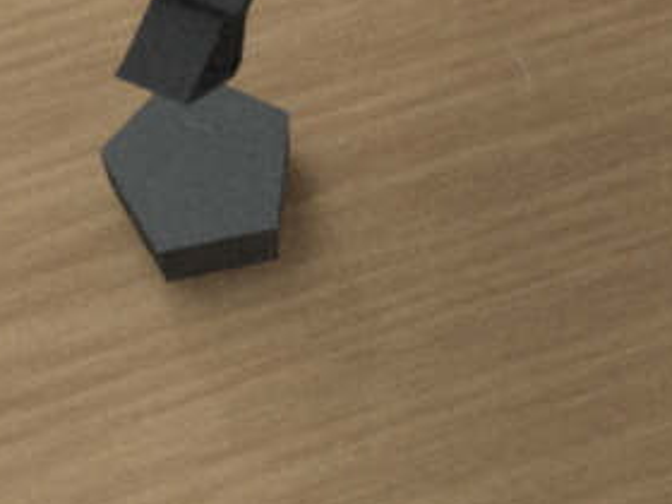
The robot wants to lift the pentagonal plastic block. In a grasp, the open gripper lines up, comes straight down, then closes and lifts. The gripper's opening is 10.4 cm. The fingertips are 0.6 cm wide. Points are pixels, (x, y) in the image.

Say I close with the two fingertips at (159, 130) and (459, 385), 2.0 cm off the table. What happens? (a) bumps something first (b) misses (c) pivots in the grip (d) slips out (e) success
a
